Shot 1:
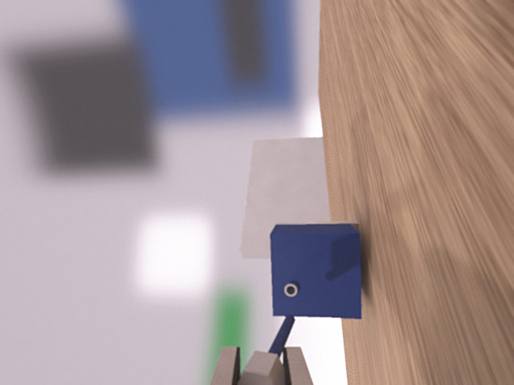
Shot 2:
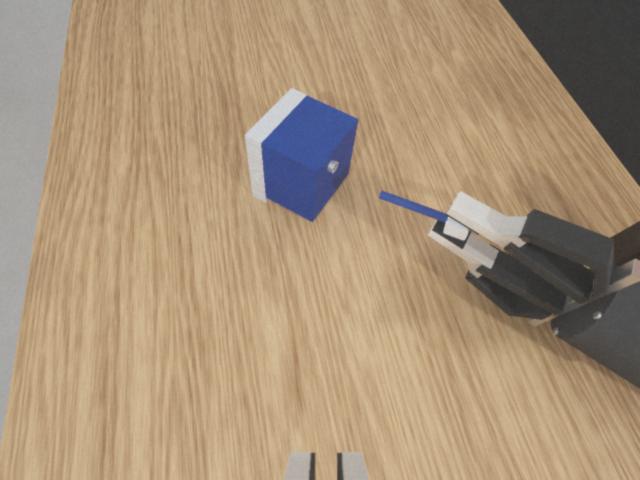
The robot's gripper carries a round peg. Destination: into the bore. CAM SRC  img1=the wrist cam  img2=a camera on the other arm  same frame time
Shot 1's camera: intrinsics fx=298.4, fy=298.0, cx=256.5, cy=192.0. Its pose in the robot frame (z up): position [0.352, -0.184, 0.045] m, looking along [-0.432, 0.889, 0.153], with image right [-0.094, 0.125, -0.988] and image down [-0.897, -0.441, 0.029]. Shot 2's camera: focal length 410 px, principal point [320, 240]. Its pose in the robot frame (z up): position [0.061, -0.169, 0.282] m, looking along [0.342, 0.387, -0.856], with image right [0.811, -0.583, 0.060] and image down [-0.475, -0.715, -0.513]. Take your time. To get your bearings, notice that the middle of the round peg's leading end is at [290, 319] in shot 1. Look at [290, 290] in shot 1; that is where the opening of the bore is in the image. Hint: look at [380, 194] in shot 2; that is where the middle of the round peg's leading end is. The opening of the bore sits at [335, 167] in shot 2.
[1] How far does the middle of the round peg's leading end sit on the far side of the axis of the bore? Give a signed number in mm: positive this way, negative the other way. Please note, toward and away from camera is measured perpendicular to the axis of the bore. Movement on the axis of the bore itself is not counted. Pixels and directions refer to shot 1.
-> 2.4

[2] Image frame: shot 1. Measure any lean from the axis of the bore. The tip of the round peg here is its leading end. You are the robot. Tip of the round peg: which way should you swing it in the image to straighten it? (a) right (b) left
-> b

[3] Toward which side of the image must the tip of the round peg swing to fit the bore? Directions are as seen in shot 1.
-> Left

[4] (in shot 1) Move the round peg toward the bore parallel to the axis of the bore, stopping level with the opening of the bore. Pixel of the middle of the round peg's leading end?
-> [292, 293]

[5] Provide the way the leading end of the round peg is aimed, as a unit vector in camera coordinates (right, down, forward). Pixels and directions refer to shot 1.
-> [0.31, -0.04, 0.95]

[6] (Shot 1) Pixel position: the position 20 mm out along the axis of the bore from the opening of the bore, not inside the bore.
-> [289, 301]

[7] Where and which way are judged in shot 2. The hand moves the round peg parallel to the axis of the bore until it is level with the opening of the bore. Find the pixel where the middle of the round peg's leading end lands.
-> [333, 170]

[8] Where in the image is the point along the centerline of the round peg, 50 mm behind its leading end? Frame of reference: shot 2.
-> [449, 219]

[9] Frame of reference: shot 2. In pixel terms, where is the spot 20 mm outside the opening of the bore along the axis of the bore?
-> [359, 179]

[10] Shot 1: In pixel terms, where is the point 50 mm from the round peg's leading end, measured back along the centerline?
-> [266, 372]

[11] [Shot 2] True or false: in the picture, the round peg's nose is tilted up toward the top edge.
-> False

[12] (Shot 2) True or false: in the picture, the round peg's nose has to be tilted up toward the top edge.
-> True

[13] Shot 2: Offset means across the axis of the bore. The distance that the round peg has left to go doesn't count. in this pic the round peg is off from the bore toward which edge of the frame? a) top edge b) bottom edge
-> b
